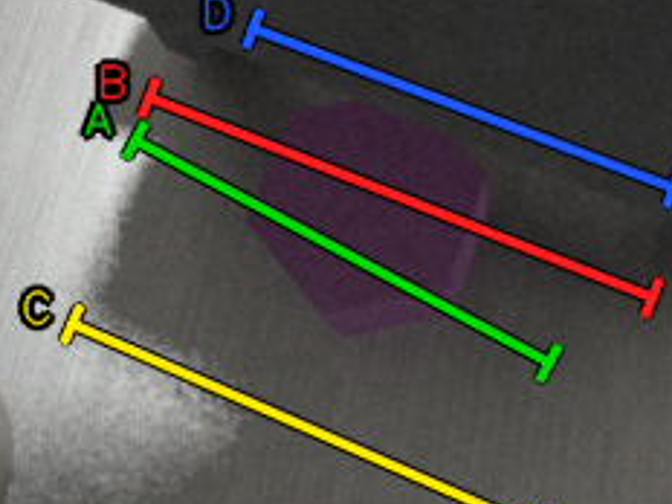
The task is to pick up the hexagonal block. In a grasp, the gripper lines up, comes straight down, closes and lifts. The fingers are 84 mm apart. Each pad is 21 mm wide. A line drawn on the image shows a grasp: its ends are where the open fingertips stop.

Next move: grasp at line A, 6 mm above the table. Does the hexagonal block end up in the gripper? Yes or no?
Yes
